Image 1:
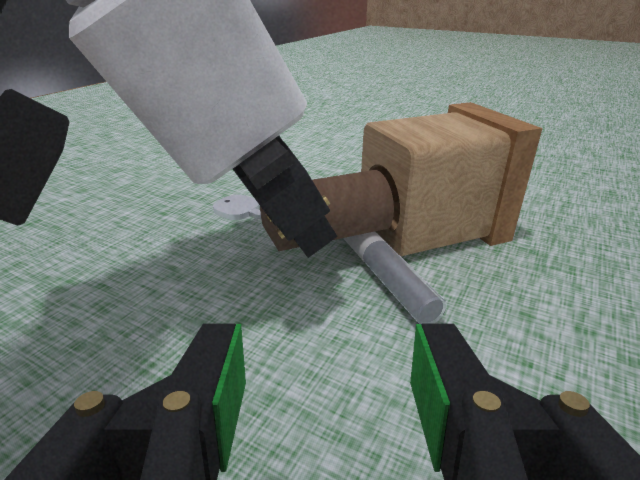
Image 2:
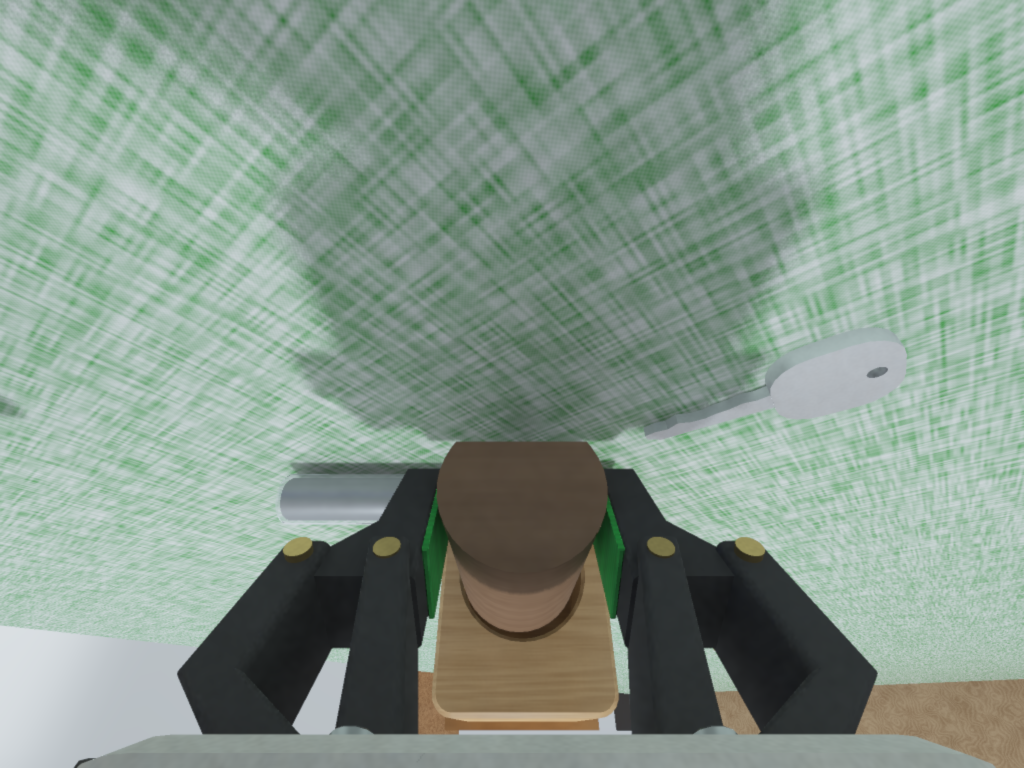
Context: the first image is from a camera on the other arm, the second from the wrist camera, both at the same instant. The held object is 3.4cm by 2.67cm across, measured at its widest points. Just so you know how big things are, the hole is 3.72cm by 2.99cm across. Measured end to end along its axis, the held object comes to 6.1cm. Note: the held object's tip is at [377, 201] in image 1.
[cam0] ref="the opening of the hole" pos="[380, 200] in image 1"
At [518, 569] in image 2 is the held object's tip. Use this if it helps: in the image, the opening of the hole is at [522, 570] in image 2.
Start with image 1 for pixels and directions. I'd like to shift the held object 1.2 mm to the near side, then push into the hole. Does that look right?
Not yet. That move goes the wrong way. Move the held object 1.2 mm to the far side. Then push it straight in.
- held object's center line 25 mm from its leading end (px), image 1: [335, 208]
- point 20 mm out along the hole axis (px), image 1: [347, 206]
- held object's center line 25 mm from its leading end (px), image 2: [519, 543]
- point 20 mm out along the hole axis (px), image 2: [523, 550]
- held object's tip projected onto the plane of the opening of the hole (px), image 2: [518, 572]
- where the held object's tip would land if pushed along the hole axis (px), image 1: [382, 200]
